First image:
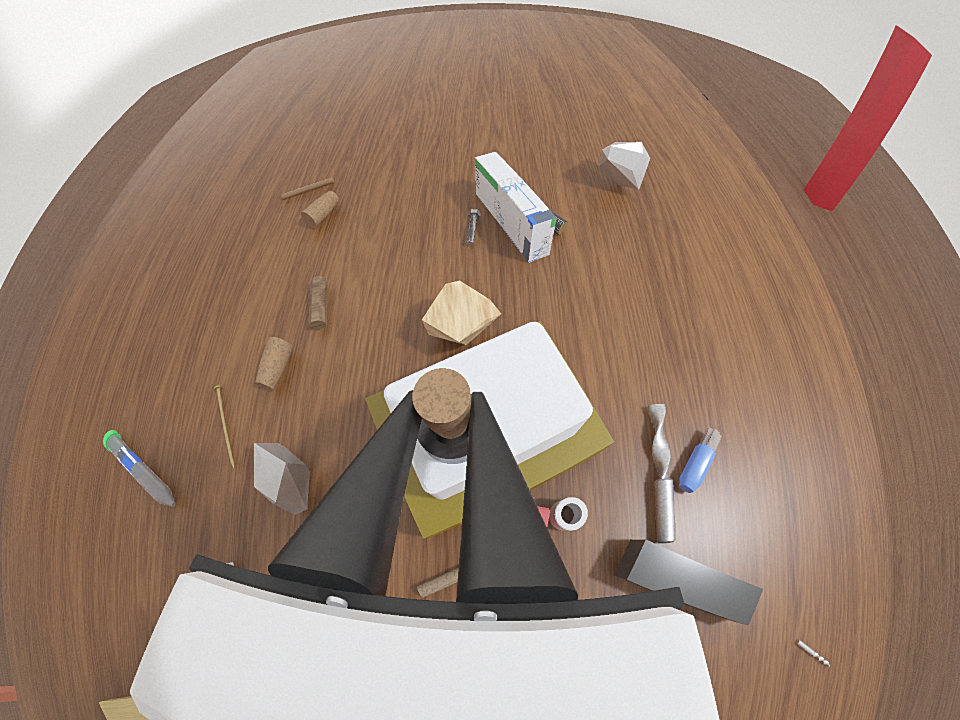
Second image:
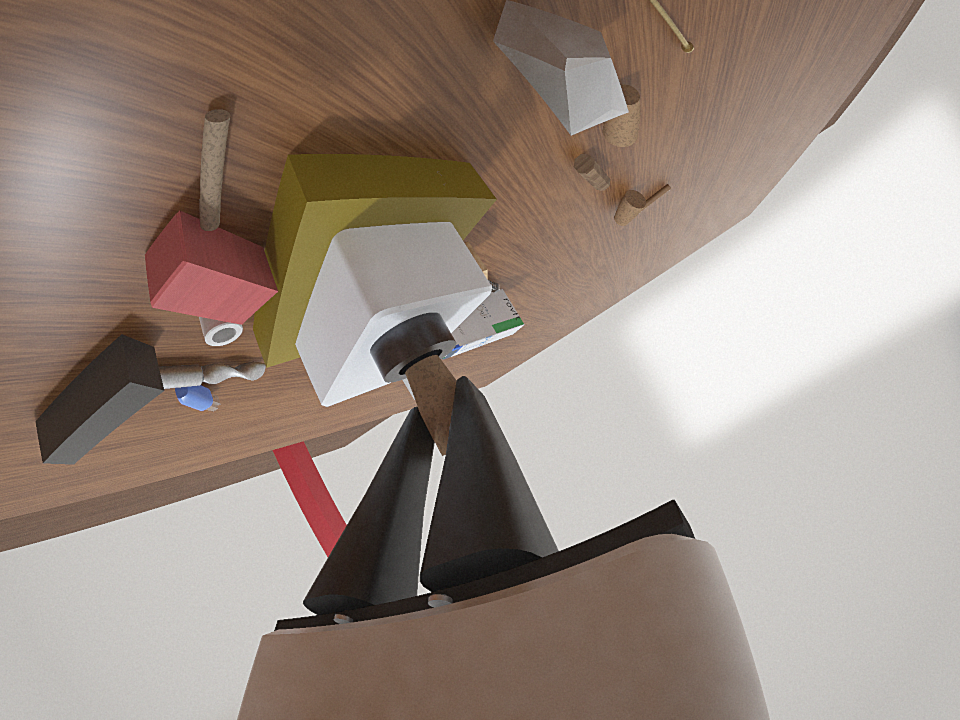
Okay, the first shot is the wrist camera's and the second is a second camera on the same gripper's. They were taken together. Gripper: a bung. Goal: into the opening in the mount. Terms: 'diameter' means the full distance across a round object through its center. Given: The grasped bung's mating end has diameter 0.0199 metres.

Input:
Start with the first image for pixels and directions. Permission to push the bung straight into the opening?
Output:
Yes. It's lined up and straight, so guide it straight in.
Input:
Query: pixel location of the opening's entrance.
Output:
(450, 422)
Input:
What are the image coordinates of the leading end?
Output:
(450, 422)
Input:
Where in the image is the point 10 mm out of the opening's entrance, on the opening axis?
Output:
(448, 416)
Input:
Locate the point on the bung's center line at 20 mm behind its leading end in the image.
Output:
(445, 408)
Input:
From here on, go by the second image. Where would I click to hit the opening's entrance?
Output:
(420, 362)
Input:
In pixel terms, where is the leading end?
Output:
(421, 364)
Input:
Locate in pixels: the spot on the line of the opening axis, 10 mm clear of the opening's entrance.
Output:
(432, 383)
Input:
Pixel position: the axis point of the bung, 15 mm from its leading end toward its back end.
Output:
(439, 397)
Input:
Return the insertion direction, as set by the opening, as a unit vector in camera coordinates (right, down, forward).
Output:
[-0.49, -0.86, 0.16]
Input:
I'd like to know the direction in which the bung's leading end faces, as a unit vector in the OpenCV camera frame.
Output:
[-0.50, -0.85, 0.16]
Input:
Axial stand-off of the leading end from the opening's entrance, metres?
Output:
0.0011 m
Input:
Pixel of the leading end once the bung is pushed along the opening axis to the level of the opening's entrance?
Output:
(420, 362)
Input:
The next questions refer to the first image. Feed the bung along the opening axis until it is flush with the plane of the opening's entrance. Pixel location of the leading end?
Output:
(450, 423)
